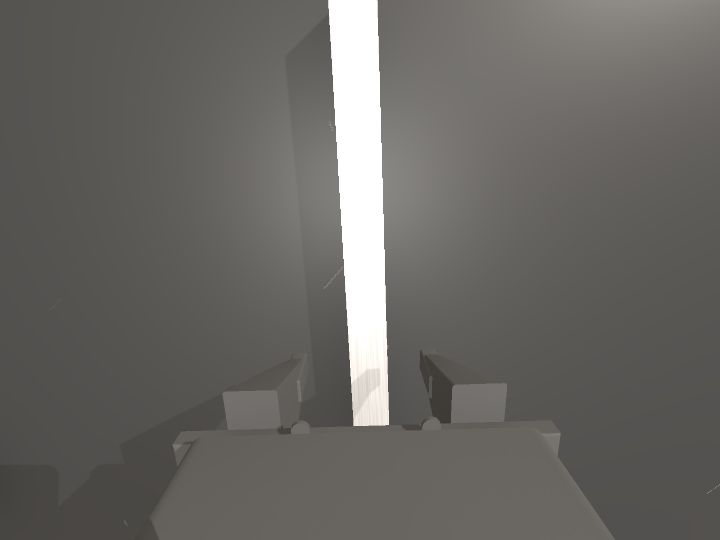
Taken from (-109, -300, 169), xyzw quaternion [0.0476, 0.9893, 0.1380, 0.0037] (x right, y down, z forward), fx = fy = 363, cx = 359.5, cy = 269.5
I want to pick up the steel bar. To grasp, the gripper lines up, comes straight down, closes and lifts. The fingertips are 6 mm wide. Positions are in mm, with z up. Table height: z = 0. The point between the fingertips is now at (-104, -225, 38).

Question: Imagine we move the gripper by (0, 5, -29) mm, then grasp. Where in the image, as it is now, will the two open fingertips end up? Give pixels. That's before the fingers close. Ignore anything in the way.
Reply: (317, 340) and (410, 337)

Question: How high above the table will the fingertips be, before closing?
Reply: 9 mm

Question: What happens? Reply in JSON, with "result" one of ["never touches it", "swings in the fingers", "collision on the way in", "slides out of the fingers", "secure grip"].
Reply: {"result": "secure grip"}
